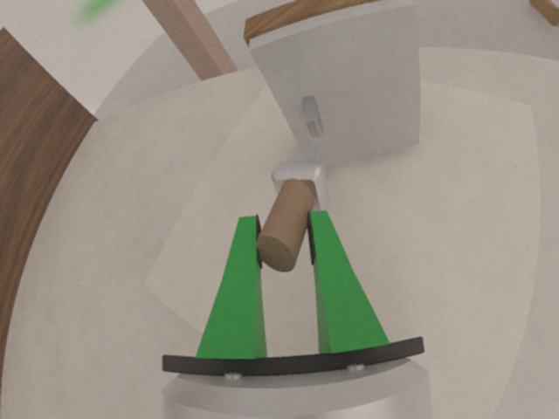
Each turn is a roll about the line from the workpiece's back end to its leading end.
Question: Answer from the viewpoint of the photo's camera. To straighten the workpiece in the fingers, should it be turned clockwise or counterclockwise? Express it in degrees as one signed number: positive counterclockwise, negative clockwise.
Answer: -12.1
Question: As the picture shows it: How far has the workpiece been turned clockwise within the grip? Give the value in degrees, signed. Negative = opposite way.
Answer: -12.1
